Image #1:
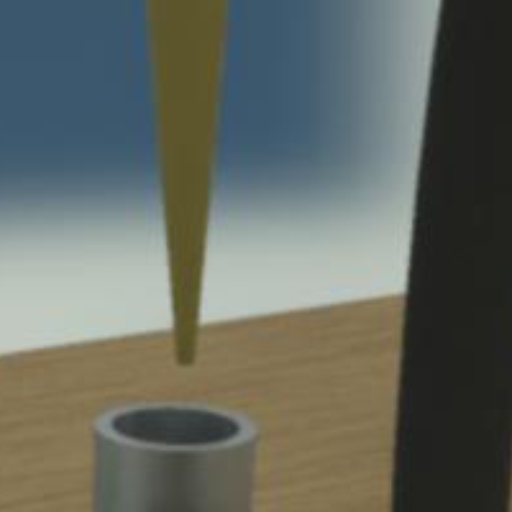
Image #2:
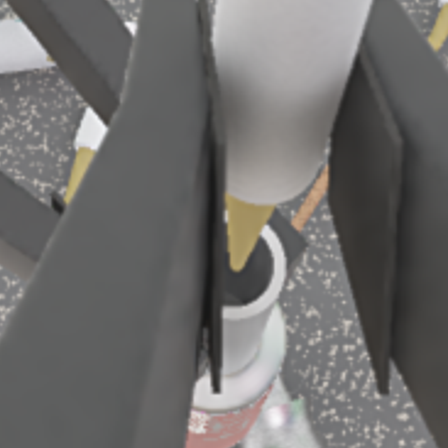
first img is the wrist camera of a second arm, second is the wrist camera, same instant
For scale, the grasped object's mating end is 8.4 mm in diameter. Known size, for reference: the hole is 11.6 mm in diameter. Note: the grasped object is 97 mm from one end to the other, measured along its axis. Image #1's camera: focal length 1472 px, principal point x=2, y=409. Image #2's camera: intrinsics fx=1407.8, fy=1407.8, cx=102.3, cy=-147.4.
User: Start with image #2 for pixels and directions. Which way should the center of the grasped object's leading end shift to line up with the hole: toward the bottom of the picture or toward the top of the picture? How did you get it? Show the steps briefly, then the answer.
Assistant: Tip at x=236, y=264, hole at x=231, y=263
Gap along the axis ≈ 5.6 mm
Pushed straight in, it lands at x=234, y=274
Its miss has a component of 10.7 px toward the bottom of the picture
Scale that way ≈ 7.48 px/mm
Offset = 10.7 / 7.48 = 1.4 mm
Final answer: Up
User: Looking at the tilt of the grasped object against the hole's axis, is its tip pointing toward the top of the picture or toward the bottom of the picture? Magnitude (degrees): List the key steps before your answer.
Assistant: Tip at x=236, y=264
50 mm back along its center line: x=267, y=116
If it were straight, that would be at x=268, y=141
The difference has a component of 24.9 px toward the top of the picture
At about 9.49 px/mm, that's 24.9 / 9.49 = 2.6 mm
Its back end leans asin(2.6 / 50) = 3° that way, so its tip points toward the bottom of the picture
Final answer: 3° down
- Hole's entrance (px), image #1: x=175, y=425
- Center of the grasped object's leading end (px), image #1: x=185, y=362
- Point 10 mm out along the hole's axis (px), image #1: x=179, y=317
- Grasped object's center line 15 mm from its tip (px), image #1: x=186, y=196
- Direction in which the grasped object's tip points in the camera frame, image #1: [0.04, 0.95, 0.32]
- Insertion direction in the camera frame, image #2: [0.02, 0.50, 0.87]
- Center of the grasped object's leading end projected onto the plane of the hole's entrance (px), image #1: x=183, y=422
